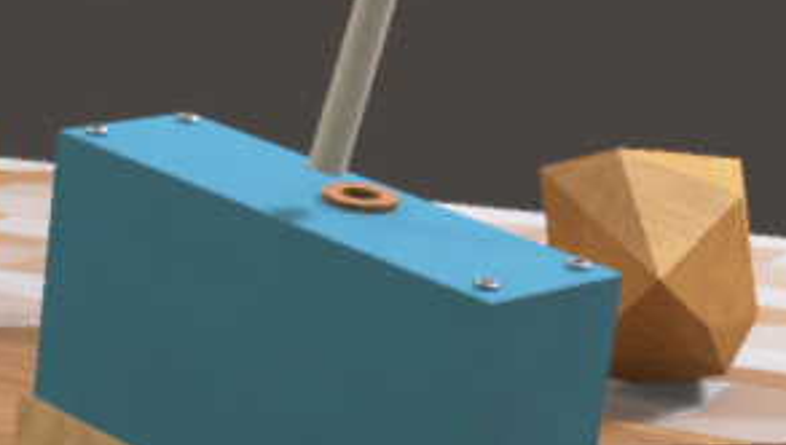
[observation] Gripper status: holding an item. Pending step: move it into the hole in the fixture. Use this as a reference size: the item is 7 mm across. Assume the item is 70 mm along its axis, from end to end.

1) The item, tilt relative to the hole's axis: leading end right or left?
left
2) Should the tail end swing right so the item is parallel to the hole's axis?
no
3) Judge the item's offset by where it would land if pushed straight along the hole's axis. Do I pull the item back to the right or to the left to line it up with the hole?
right
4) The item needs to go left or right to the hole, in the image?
Right
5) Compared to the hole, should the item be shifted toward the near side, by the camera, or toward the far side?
Toward the far side, 8.4 mm.
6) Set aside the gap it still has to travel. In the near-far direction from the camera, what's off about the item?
It's too near the camera.
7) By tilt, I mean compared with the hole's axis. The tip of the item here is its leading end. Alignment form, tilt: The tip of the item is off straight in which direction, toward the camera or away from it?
The tip is off straight by 18° toward the camera.
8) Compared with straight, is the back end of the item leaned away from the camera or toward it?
Away from the camera
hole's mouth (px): (361, 193)
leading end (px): (325, 173)
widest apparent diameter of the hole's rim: 40 px
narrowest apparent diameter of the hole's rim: 11 px
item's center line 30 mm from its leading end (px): (370, 16)
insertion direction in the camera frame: [-0.08, 0.97, 0.23]
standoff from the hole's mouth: 5.5 mm
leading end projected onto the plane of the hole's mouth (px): (321, 201)
